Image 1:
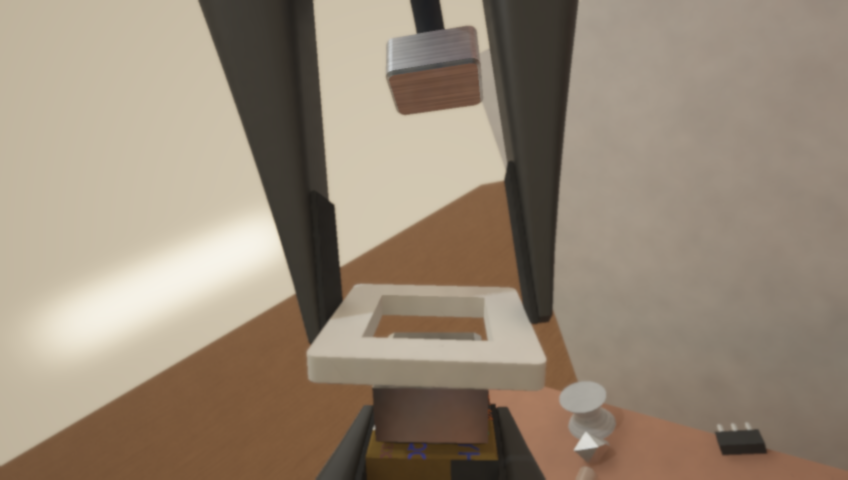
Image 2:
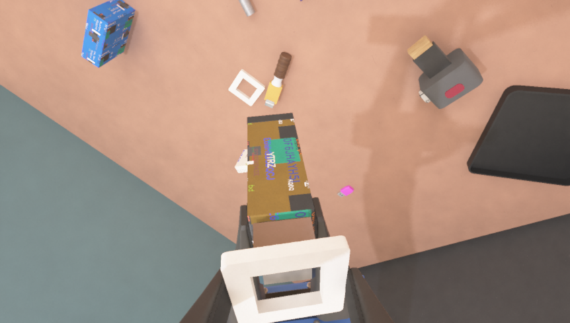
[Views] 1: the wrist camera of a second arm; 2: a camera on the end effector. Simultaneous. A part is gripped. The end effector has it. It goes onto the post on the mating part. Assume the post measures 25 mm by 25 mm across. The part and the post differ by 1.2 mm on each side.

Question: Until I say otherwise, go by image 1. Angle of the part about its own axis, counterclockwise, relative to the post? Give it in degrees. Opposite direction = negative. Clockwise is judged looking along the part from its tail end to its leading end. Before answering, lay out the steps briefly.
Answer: Across its leading end, its midline runs from (336, 334) to (526, 340)
Matched to the post, that would run from (336, 334) to (526, 340)
So it's rolled about 0°
Final answer: 0
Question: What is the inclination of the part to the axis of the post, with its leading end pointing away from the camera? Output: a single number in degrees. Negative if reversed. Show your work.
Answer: Leading end at (430, 337)
10 mm back along its center line: (430, 297)
If it were straight, that would be at (428, 297)
The difference has a component of 0.6 px away from the camera
At about 1.56 px/mm, that's 0.6 / 1.56 = 0.4 mm
Its tail end leans asin(0.4 / 10) = 2° that way, so its leading end points towards the camera
Final answer: -2
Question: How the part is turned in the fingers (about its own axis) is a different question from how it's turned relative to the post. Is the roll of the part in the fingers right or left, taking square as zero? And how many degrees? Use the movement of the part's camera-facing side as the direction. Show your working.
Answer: Across its leading end, its midline runs from (336, 334) to (526, 340)
Square in the fingers, that would run from (336, 334) to (526, 340)
So it's rolled about 0°
Final answer: 0°
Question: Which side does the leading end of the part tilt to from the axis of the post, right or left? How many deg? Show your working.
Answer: Leading end at (430, 337)
10 mm back along its center line: (430, 297)
If it were straight, that would be at (428, 297)
The difference has a component of 1.5 px right
At about 4.28 px/mm, that's 1.5 / 4.28 = 0.4 mm
Its tail end leans asin(0.4 / 10) = 2° that way, so its leading end points left
Final answer: left, 2°
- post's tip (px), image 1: (431, 351)
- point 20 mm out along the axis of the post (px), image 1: (429, 272)
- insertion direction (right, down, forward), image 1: [0.03, 0.97, 0.24]
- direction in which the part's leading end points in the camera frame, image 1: [0.00, 0.98, 0.20]
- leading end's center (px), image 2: (287, 278)
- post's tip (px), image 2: (287, 268)
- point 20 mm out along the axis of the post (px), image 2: (292, 318)
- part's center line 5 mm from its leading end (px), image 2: (289, 289)
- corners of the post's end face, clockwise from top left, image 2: (259, 257), (312, 251), (311, 278), (264, 284)
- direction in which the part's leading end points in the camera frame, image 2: [-0.13, -0.60, 0.79]
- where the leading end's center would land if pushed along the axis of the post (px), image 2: (286, 269)
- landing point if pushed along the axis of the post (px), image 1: (430, 352)
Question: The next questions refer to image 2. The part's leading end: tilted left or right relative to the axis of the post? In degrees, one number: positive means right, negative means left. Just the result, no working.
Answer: -2
